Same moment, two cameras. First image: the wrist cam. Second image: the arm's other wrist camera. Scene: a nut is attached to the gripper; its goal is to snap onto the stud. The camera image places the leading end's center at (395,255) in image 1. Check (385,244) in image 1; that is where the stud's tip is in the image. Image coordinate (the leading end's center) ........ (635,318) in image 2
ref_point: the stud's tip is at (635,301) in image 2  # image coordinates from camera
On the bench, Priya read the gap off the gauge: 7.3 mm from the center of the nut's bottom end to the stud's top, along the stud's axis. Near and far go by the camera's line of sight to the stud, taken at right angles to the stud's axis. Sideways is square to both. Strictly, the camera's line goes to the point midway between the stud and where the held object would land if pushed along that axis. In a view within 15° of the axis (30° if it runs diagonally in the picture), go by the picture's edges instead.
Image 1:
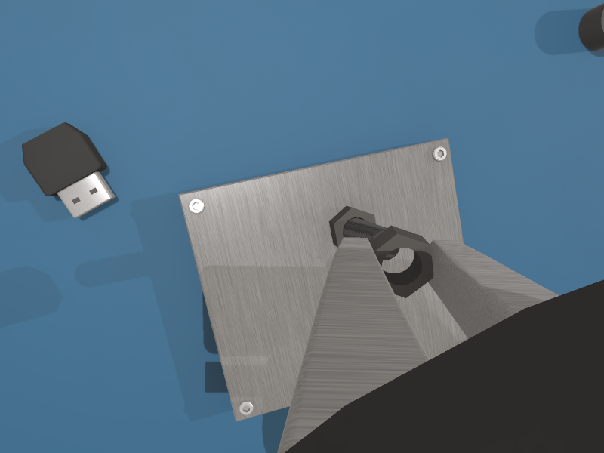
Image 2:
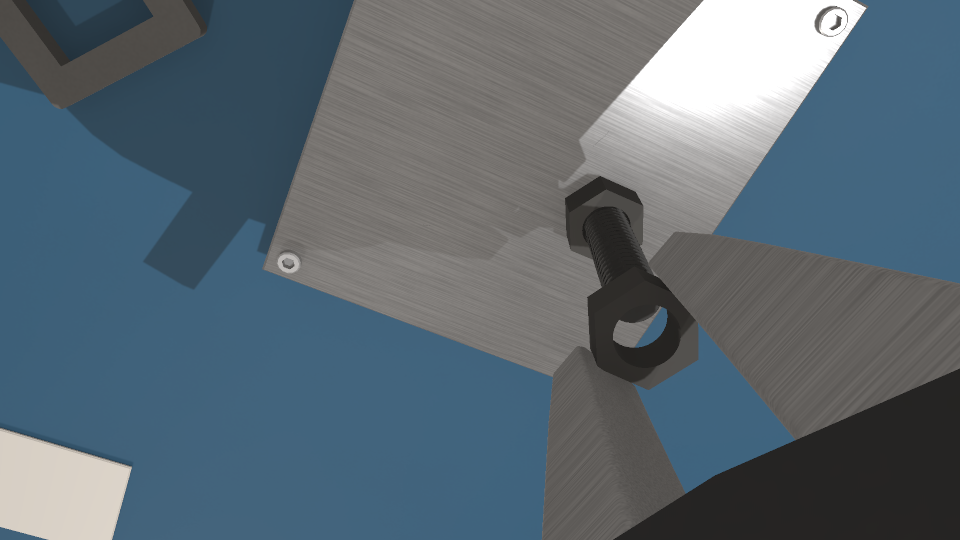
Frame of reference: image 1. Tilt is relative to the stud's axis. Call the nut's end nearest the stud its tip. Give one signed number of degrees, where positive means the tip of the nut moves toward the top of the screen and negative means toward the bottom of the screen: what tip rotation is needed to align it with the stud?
-12
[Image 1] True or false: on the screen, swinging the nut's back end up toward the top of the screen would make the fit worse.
False
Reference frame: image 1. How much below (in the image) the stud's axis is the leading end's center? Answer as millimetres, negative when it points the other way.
1.7
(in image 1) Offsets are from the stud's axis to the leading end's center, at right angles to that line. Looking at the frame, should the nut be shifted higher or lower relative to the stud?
Higher
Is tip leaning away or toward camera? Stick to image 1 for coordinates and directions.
away
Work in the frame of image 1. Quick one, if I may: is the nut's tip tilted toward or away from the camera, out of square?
Away
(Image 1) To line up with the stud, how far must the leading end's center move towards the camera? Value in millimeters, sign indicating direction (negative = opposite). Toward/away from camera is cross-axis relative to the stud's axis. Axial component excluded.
0.9
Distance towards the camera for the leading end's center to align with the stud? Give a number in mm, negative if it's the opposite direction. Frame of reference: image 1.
0.9
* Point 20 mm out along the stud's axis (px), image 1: (414,258)
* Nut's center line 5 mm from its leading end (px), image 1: (398,262)
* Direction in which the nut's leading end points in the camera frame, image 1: [0.02, -0.27, 0.96]
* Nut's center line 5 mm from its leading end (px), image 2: (642,328)
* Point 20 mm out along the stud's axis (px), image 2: (662,368)
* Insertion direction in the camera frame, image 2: [0.00, -0.48, 0.88]
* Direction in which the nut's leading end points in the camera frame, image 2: [0.02, -0.27, 0.96]
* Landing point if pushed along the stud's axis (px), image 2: (627,296)
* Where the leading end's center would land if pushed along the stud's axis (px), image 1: (385,251)
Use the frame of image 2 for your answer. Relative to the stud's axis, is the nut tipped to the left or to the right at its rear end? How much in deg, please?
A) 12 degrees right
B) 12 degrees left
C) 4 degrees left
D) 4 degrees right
D
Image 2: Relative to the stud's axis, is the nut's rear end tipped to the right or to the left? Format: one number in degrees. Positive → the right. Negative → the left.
4
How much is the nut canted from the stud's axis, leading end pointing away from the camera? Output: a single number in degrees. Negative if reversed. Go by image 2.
12
